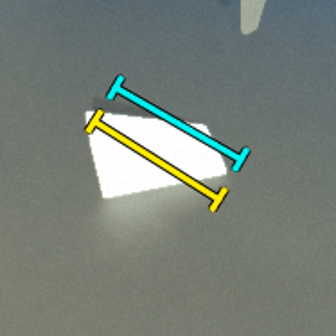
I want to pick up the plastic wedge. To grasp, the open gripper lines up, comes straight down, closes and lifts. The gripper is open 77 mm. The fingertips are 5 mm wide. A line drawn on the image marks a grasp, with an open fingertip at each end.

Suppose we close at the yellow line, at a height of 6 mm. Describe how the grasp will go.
It's held firmly, and lifts cleanly.
